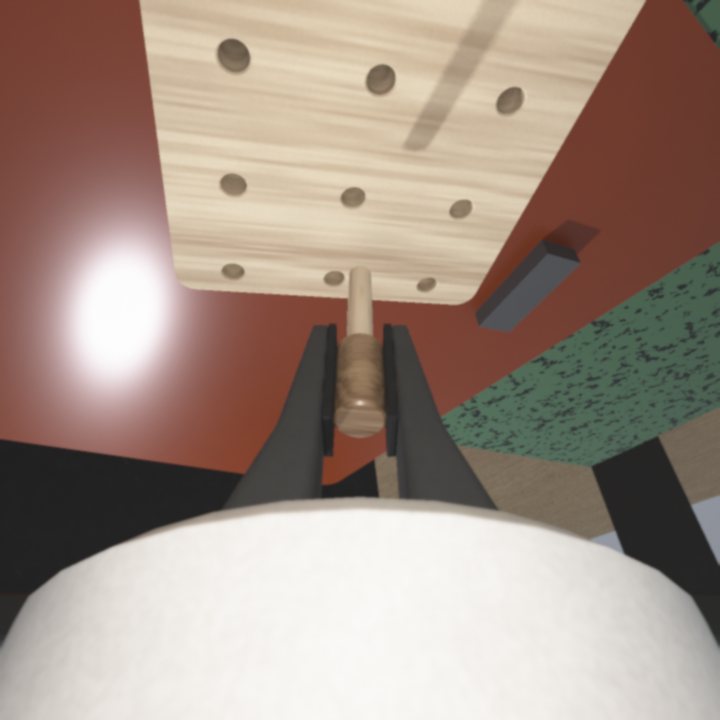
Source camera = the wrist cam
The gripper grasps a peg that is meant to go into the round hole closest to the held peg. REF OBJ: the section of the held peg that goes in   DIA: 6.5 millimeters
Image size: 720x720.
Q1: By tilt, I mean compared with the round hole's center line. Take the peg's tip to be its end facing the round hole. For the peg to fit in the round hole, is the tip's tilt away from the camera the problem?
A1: Yes

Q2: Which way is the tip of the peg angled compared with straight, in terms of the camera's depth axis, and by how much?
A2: Away from the camera, 16°

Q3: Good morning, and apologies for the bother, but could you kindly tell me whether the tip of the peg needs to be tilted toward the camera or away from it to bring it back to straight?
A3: Toward

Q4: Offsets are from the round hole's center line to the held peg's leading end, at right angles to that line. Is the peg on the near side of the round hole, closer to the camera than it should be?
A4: No

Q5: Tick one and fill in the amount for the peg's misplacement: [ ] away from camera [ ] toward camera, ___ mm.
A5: Away from camera, 11.1 mm

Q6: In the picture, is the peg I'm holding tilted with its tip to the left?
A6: No

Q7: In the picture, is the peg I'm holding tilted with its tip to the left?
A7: No

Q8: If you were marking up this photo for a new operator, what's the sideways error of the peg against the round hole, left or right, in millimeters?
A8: Left, 1.4 mm

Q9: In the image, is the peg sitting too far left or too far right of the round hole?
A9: Left
